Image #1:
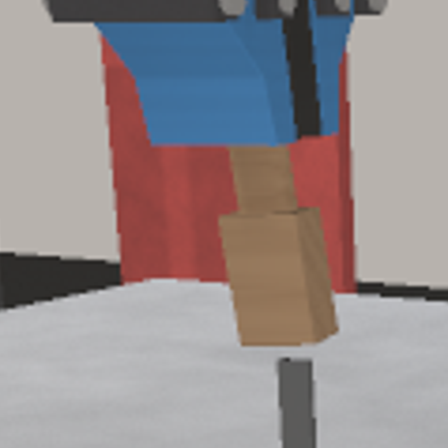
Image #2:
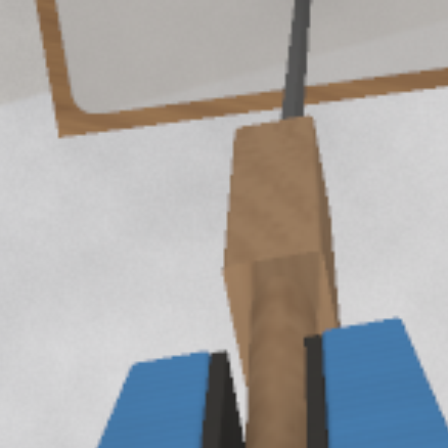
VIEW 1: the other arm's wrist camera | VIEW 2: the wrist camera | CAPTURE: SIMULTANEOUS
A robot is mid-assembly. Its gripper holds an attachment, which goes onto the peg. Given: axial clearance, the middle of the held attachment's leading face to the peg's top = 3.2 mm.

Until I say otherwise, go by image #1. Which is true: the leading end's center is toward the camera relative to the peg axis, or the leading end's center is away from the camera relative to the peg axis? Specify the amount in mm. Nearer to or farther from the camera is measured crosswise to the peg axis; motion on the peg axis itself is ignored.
Away, 1.3 mm
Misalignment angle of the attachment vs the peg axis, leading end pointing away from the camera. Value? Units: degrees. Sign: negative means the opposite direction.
0.2
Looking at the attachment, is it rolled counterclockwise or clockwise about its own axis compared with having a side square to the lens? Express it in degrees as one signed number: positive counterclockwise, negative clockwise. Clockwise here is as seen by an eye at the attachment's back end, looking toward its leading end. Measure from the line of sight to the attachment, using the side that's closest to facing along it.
-28.2
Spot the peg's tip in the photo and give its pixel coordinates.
[294, 360]
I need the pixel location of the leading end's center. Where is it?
[290, 339]
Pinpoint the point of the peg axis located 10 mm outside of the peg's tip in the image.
[291, 299]
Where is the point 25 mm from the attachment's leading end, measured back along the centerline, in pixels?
[264, 186]
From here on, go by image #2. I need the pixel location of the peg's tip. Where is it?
[290, 146]
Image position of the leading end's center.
[282, 170]
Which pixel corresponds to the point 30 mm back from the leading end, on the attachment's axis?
[284, 415]
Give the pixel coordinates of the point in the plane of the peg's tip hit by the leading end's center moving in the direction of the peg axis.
[284, 155]
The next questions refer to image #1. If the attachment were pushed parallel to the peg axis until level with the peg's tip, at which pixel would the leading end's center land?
[291, 358]
